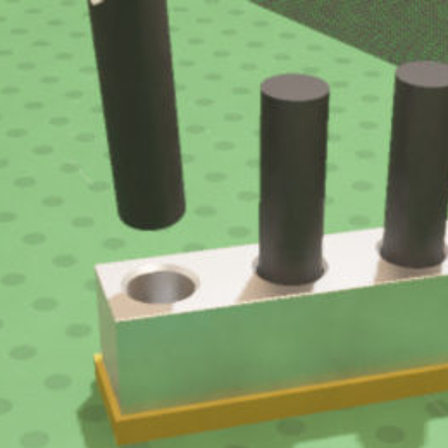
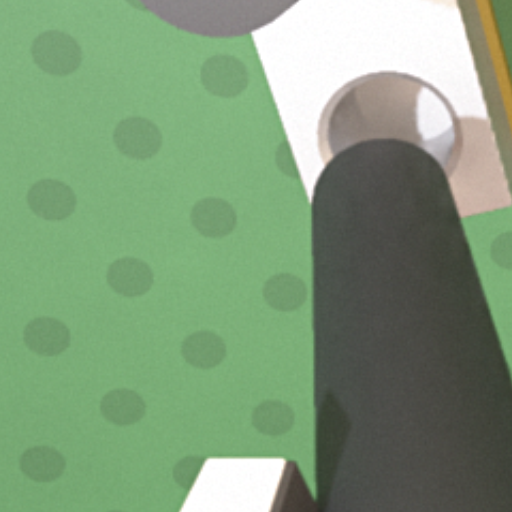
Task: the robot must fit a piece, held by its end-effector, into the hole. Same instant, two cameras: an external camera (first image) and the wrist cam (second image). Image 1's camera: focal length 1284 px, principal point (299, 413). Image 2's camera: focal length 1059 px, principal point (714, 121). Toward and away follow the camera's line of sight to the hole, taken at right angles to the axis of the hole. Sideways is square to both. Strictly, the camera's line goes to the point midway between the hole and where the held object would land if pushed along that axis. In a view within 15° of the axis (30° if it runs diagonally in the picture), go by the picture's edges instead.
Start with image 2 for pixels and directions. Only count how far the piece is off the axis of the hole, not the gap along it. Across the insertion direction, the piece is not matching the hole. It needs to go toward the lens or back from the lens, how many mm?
Toward the lens, 0.9 mm.

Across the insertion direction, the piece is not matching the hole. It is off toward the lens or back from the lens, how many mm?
Back from the lens, 0.9 mm.

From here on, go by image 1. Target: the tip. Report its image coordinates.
(151, 209)

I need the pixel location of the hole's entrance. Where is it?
(160, 283)

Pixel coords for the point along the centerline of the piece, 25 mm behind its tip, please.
(145, 152)

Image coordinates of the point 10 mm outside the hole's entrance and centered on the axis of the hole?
(159, 260)

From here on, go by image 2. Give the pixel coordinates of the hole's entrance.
(390, 139)

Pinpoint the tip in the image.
(382, 200)

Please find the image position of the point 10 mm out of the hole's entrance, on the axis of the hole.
(384, 153)

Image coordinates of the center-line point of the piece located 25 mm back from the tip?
(392, 258)

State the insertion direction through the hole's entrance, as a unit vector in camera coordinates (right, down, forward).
[-0.17, -0.28, 0.95]

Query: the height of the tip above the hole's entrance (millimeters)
33.1

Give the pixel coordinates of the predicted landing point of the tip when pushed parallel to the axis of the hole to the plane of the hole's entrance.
(402, 147)

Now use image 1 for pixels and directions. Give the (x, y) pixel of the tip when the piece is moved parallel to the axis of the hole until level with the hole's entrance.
(155, 286)

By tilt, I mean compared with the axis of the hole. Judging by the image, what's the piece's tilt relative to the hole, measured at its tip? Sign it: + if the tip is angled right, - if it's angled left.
3°

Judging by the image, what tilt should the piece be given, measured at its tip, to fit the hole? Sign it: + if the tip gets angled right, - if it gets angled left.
-3°
